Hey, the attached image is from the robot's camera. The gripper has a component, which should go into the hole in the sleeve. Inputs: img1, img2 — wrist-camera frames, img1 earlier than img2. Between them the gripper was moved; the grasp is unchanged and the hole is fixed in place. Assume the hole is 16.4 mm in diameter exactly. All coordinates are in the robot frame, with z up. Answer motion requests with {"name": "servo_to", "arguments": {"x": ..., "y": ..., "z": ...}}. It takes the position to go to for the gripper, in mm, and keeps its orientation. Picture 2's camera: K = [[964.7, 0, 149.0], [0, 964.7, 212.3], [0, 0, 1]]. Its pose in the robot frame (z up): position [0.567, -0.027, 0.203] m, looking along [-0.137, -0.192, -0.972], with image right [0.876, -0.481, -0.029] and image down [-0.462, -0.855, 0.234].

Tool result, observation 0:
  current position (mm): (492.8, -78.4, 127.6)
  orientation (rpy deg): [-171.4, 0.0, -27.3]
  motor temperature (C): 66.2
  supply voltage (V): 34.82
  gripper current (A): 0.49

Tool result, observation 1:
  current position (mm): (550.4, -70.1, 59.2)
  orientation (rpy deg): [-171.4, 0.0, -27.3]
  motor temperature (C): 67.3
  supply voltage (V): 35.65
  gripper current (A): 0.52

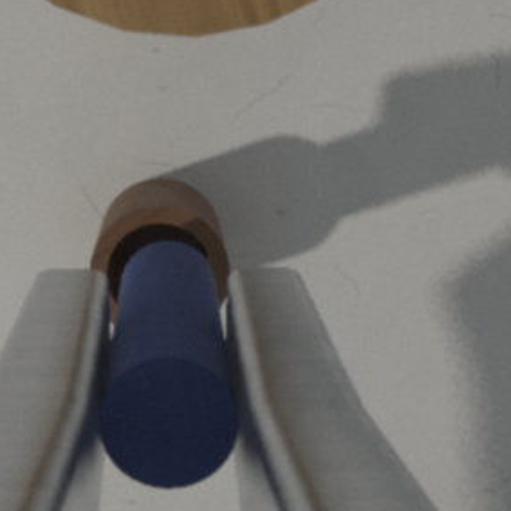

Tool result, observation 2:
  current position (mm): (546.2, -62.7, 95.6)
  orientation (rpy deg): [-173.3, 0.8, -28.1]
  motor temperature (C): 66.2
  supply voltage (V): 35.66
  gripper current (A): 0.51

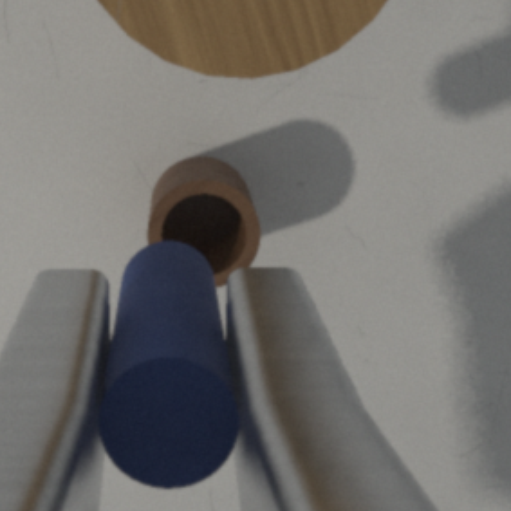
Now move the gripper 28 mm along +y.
{"name": "servo_to", "arguments": {"x": 546.2, "y": -34.7, "z": 95.6}}
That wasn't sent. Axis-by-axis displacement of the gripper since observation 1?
(-4.2, 7.4, 36.4)
